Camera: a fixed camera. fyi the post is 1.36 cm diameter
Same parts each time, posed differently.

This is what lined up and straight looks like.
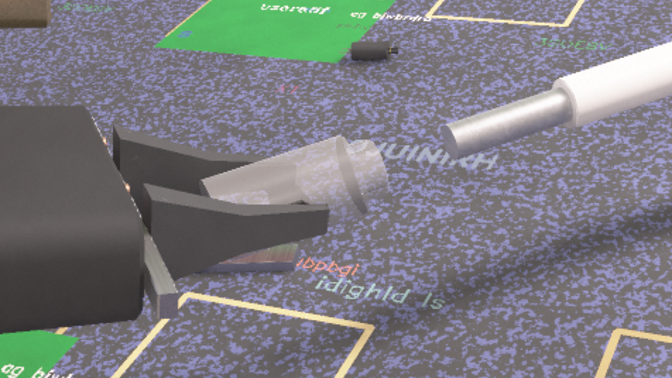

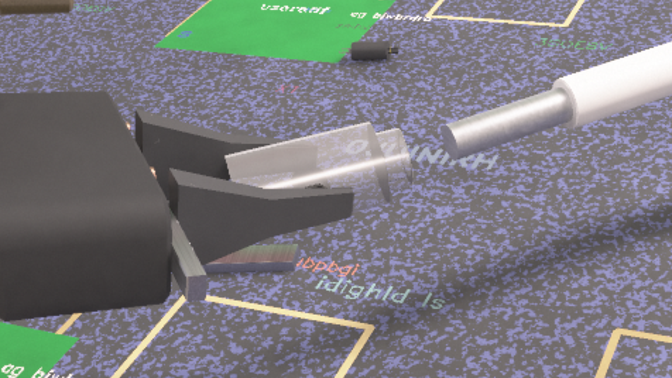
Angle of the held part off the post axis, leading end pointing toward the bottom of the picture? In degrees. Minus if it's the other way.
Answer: +5
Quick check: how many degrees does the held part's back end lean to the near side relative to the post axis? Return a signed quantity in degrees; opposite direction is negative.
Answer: -8
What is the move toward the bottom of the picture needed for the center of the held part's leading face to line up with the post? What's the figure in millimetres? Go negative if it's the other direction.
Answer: 0
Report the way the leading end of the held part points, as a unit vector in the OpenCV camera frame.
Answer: [0.95, -0.26, 0.15]

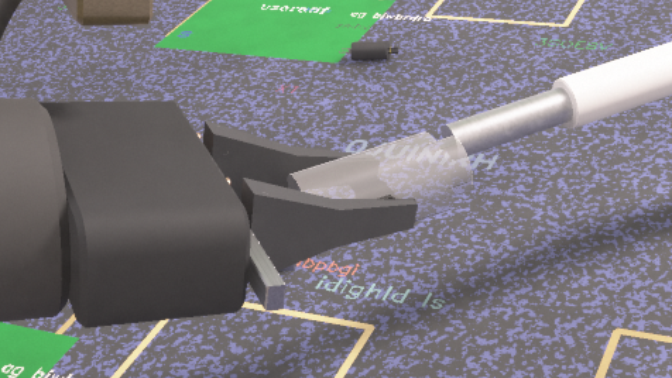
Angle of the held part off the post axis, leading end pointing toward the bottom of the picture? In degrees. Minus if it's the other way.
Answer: +1
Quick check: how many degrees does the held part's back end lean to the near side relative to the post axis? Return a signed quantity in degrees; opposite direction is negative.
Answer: -1
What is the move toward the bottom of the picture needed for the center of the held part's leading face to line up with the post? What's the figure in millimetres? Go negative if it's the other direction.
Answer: -8
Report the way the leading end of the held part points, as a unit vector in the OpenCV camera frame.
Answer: [0.91, -0.34, 0.25]

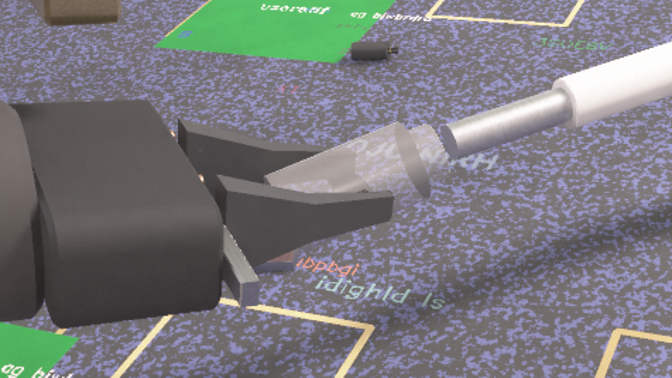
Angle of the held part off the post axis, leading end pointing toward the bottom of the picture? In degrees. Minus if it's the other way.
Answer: -4
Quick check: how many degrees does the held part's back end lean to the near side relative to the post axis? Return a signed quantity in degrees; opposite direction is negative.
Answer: -4
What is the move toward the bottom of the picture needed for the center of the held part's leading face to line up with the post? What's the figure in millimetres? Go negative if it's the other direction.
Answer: -1
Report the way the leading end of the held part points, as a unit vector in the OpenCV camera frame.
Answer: [0.89, -0.41, 0.20]

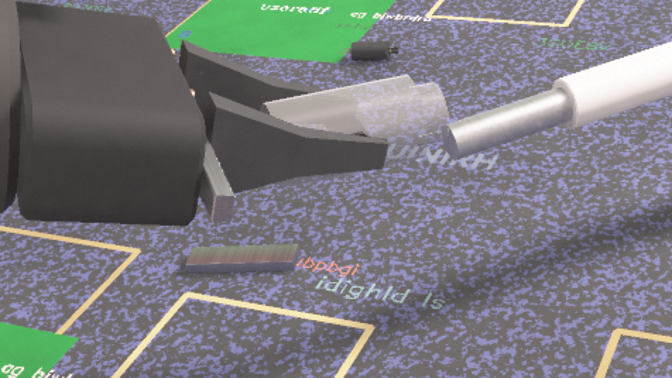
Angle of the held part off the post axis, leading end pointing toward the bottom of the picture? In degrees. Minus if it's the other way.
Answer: +6
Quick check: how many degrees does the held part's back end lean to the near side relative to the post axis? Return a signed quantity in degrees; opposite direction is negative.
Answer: -1
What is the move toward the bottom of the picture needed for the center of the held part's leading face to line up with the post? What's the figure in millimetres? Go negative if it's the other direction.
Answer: +12
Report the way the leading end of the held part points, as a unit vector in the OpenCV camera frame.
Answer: [0.93, -0.25, 0.27]

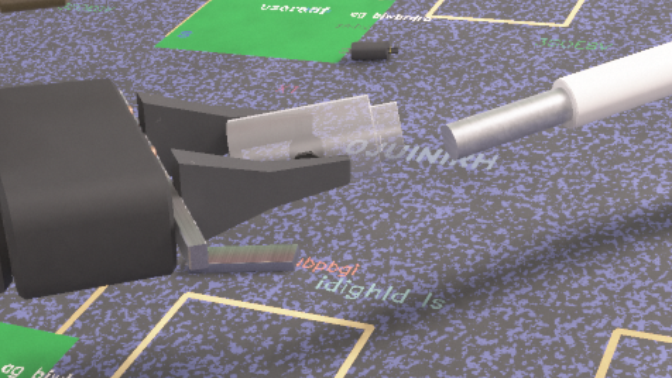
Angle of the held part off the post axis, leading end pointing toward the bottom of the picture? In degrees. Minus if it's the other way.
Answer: +8
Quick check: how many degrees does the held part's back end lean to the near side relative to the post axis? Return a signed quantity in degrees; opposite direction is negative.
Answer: -17
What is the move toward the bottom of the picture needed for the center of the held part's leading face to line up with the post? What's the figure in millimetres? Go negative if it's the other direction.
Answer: +10
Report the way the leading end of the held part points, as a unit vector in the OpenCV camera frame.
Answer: [0.98, -0.18, 0.00]

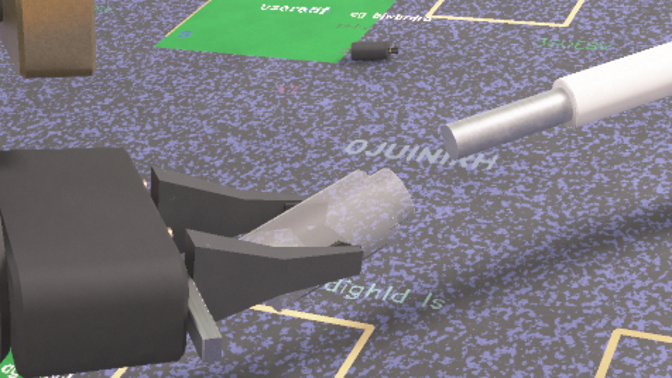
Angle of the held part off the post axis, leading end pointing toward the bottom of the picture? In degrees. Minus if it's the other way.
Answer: -11
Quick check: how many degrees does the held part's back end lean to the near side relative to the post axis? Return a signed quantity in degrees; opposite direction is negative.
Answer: +4
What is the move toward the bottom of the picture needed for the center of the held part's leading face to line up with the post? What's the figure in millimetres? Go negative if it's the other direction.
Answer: -11
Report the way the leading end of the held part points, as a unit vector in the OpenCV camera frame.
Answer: [0.79, -0.53, 0.30]
